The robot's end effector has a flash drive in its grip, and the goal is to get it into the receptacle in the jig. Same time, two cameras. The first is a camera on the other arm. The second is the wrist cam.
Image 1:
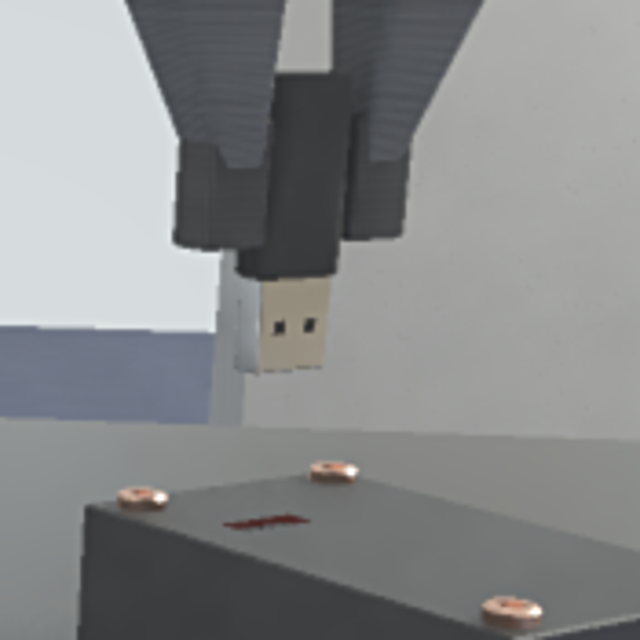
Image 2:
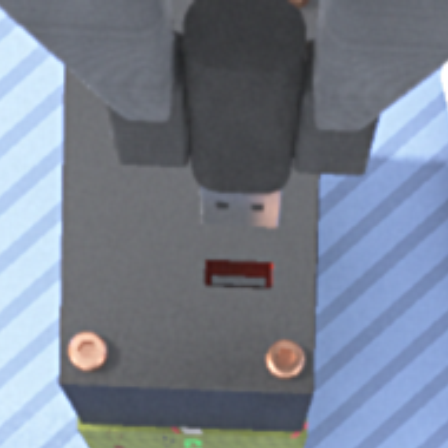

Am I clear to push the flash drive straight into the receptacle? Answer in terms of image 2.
Yes. It's lined up and straight, so push it straight in.
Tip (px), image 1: [279, 368]
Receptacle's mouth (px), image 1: [267, 522]
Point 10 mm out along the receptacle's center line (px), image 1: [272, 448]
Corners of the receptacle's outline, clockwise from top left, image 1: [219, 524], [288, 514], [314, 521], [244, 532]
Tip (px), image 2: [240, 211]
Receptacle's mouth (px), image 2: [238, 274]
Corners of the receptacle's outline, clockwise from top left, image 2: [204, 258], [273, 261], [272, 289], [204, 286]
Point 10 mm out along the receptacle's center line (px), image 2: [239, 245]
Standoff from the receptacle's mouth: 20.5 mm
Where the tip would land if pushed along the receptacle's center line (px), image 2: [238, 274]
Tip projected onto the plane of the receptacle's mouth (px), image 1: [266, 522]
